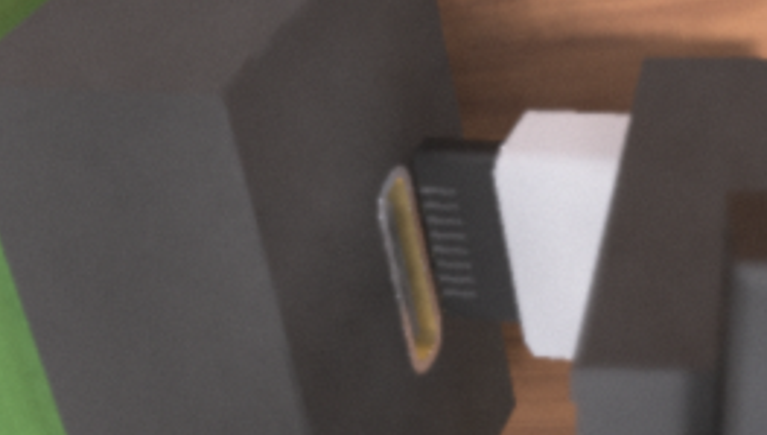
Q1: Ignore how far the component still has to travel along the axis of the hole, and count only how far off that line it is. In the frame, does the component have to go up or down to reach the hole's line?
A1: It has to go down in the frame.

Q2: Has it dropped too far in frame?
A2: No

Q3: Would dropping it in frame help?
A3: Yes
